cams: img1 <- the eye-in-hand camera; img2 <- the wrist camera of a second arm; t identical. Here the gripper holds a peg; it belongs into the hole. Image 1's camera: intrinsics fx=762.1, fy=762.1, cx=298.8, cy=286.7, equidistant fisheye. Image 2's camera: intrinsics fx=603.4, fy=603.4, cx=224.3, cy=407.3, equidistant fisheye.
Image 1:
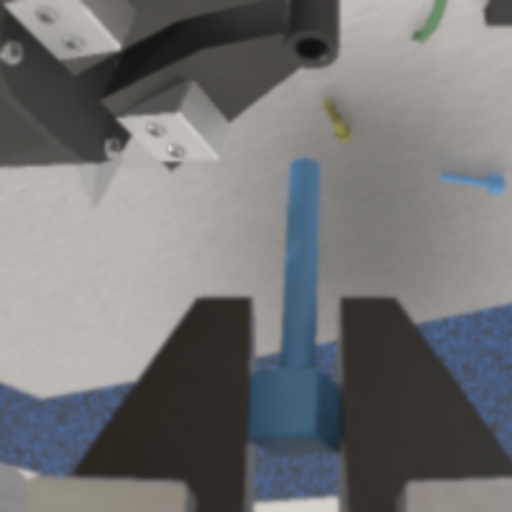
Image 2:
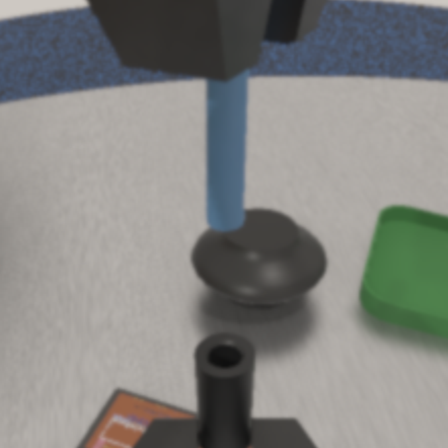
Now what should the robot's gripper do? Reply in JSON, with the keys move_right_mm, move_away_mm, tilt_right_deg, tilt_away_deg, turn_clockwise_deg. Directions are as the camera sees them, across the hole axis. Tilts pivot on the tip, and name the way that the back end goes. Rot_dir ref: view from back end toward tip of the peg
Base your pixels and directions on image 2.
{"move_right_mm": 0.0, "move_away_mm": 0.0, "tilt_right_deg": -1, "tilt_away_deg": -1, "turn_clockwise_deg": 0}
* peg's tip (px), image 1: (304, 167)
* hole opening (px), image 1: (311, 50)
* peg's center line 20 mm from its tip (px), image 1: (300, 286)
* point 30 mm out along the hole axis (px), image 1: (303, 197)
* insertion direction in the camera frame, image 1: [0.05, -0.89, 0.45]
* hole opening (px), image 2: (224, 354)
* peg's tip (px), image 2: (225, 220)
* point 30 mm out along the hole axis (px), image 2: (224, 183)
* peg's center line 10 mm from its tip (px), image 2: (225, 150)
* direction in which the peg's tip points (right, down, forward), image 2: [-0.01, 0.64, 0.77]
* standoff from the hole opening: 24.5 mm
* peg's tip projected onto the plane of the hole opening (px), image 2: (224, 354)
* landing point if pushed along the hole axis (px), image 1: (311, 50)
